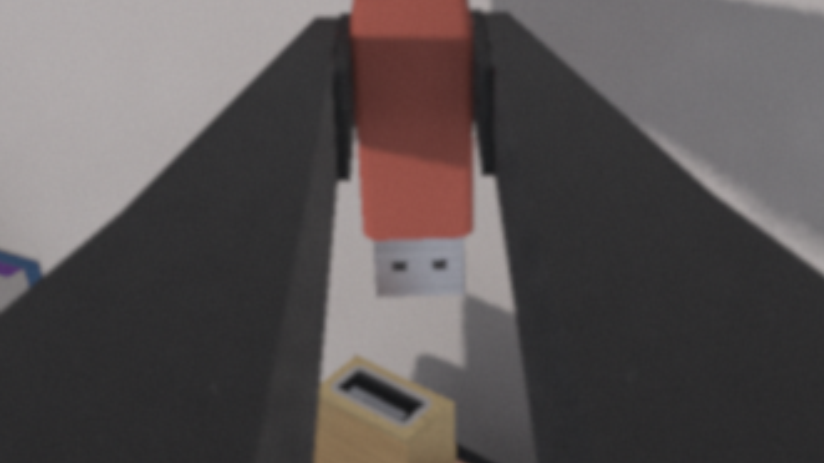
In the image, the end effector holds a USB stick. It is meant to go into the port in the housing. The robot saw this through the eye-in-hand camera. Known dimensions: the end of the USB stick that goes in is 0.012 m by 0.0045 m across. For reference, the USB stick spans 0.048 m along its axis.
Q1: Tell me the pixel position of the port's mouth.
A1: [380, 395]
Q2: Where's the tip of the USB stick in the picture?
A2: [420, 285]
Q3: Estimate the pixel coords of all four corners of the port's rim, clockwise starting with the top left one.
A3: [335, 387], [358, 368], [426, 403], [404, 423]
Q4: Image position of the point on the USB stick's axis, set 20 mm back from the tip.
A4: [416, 168]
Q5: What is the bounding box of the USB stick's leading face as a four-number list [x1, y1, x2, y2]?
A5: [376, 272, 465, 299]
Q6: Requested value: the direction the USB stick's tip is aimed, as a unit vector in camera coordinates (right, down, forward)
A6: [0.03, 0.86, 0.51]
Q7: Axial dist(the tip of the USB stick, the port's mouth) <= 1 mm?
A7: no
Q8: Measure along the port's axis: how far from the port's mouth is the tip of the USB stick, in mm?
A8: 19.1 mm
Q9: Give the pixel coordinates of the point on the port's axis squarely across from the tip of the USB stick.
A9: [375, 283]
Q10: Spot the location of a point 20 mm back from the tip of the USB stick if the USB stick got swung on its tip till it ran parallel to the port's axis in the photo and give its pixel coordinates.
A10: [416, 157]
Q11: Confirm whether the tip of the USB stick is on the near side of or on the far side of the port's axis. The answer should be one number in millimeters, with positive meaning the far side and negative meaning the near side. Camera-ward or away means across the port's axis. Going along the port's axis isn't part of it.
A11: -1.1
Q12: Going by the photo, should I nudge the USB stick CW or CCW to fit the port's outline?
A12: Nudge it 39° CW.
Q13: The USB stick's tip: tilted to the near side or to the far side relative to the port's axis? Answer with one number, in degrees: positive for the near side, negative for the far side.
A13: -7
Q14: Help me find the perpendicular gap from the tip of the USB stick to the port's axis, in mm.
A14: 6.2
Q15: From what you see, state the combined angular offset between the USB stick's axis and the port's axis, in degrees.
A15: 7
